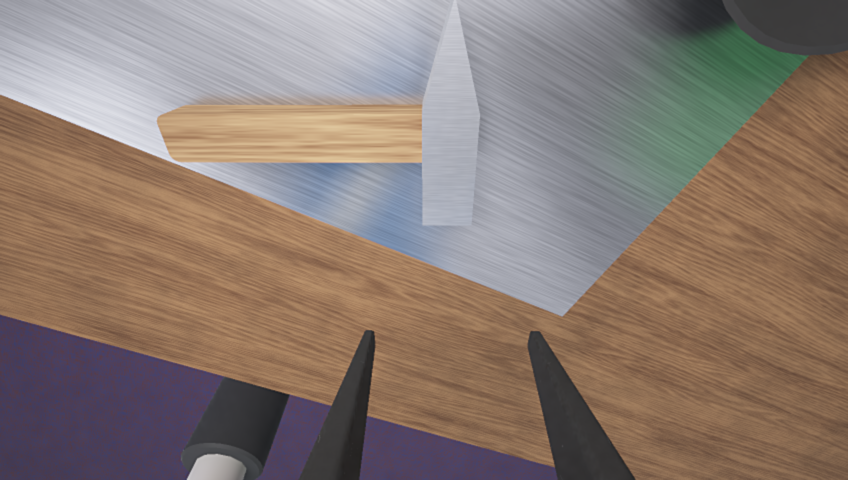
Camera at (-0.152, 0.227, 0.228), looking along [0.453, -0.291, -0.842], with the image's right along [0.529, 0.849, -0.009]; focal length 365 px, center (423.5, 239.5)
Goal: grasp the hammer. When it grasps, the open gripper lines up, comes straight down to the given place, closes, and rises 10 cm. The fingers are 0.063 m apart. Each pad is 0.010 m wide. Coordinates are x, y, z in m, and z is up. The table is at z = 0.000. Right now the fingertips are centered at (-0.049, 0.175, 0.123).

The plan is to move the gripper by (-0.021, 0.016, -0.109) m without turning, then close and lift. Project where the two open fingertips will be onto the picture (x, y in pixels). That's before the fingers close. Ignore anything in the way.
(397, 175) and (498, 175)

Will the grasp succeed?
Yes.

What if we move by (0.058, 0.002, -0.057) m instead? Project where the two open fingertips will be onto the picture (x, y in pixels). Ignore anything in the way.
(444, 322) and (547, 322)

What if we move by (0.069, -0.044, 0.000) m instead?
(384, 444) and (503, 445)

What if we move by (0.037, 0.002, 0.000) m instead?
(426, 384) and (565, 384)

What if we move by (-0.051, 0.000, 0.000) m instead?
(287, 249) and (469, 249)
